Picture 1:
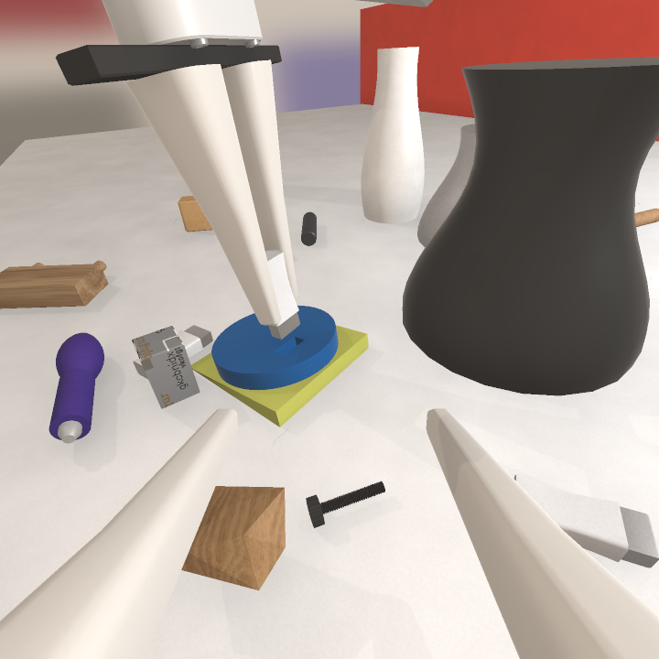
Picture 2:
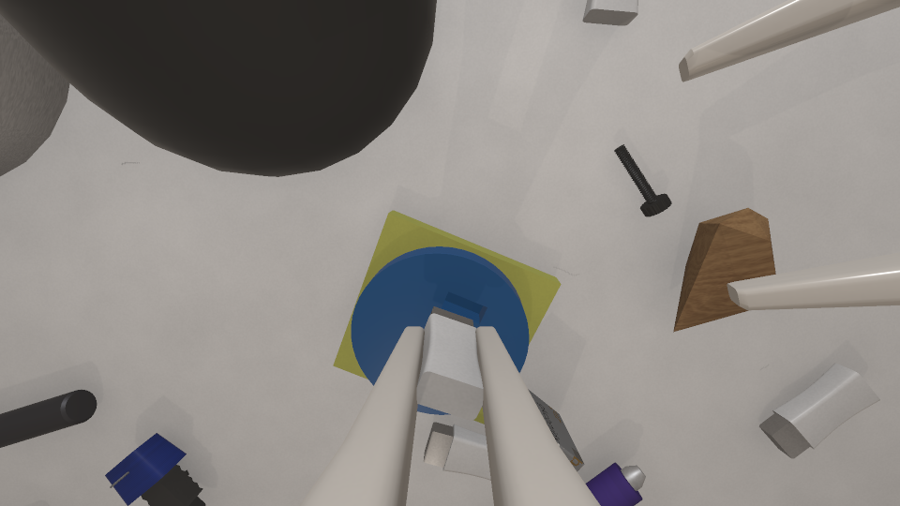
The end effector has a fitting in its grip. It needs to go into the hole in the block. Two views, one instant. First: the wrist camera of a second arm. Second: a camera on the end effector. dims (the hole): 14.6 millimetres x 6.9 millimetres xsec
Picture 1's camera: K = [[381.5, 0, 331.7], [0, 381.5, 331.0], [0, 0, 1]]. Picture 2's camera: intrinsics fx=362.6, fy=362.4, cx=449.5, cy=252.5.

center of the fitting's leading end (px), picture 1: (286, 330)
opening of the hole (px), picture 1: (289, 345)
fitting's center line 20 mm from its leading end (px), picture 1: (275, 294)
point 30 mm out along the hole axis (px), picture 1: (275, 289)
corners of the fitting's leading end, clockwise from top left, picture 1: (272, 336), (291, 322), (299, 324), (281, 339)
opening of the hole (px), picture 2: (464, 308)
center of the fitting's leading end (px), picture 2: (449, 320)
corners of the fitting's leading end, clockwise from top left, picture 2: (434, 306), (471, 319), (465, 334), (428, 321)
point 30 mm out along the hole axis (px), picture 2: (461, 354)
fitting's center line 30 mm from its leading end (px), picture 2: (449, 374)
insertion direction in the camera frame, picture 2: [0.06, -0.26, 0.96]
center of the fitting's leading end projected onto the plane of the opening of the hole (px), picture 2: (450, 313)
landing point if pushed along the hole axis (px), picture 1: (288, 340)
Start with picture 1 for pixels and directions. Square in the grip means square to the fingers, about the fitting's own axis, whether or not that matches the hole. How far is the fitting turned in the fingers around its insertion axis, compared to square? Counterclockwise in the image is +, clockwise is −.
-21°
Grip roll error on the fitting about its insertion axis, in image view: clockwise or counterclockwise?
clockwise
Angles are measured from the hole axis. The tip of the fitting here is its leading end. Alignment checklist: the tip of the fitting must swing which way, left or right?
left
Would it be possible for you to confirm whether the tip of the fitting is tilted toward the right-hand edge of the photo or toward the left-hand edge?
It is tilted toward the right-hand edge.
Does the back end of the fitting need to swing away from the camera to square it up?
Yes
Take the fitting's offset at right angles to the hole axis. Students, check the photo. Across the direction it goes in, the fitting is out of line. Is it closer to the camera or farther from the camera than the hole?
Farther
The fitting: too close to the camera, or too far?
Too far
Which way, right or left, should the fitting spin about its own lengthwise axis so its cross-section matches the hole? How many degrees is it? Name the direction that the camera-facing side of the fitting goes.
left, 1°
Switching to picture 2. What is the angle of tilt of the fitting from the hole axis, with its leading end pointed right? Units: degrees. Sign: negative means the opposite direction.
-3
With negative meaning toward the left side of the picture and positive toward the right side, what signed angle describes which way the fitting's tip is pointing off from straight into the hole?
-3°
